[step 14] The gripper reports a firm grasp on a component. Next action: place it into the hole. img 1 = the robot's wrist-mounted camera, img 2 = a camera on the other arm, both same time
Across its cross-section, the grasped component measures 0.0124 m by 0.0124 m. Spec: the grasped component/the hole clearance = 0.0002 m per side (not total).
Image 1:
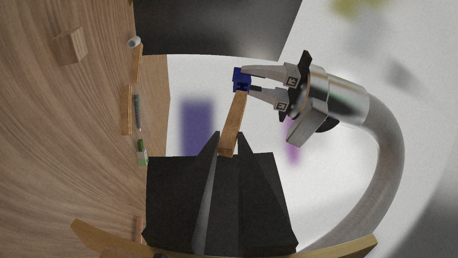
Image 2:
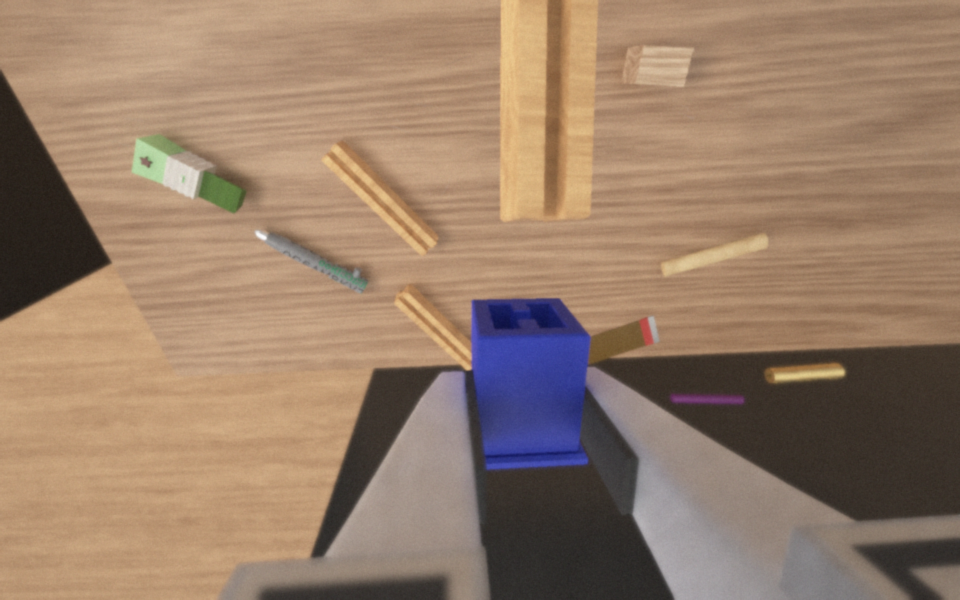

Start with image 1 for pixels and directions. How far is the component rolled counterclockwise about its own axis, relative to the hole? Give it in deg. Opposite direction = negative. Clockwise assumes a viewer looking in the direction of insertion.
+6
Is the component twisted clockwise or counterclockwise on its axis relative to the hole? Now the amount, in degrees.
Counterclockwise, 6 deg
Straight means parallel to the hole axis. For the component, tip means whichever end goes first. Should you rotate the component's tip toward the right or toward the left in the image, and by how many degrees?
Toward the left, 11°
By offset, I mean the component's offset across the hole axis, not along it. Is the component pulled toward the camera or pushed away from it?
pulled
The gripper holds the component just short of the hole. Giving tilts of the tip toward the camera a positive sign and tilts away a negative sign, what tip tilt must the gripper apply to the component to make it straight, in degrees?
+2°
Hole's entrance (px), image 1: (241, 87)
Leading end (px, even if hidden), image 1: (241, 94)
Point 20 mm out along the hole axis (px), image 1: (242, 98)
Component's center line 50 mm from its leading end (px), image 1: (231, 129)
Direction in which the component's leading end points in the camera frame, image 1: [0.23, -0.74, 0.63]
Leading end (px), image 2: (542, 220)
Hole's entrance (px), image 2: (524, 314)
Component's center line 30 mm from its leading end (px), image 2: (545, 37)
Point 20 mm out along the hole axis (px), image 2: (529, 207)
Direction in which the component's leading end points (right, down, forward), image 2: [0.01, 0.99, 0.15]
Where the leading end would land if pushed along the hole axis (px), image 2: (536, 312)
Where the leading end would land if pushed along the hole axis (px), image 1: (241, 85)
